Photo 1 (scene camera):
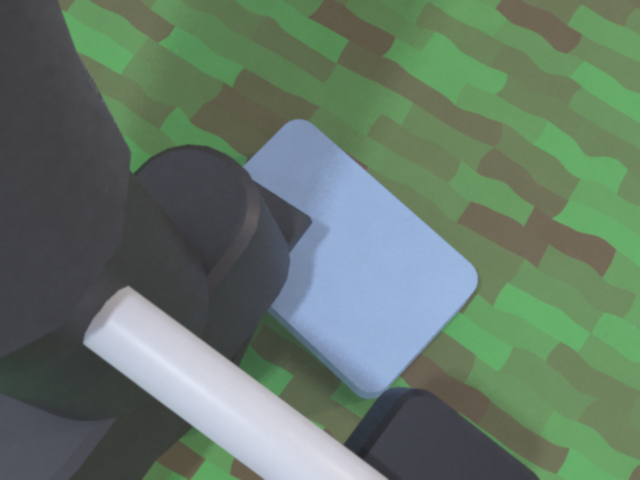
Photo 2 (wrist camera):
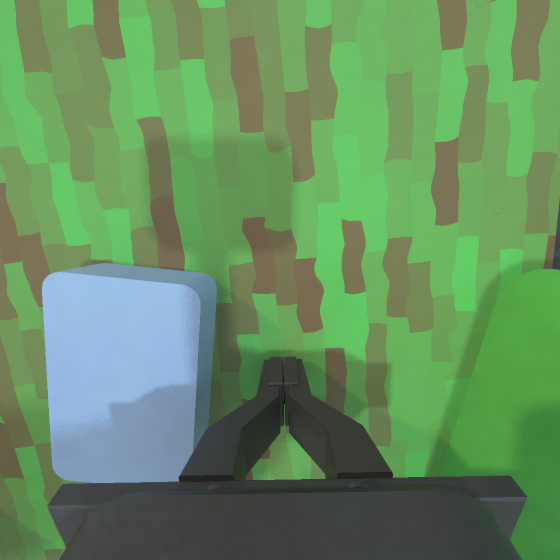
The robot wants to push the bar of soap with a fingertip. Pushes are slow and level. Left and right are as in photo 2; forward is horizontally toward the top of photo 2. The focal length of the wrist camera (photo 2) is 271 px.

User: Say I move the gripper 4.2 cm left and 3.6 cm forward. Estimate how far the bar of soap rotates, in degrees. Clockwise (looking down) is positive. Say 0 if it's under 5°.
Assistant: -26

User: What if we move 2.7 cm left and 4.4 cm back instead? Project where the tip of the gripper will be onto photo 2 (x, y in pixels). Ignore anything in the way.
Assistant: (229, 458)
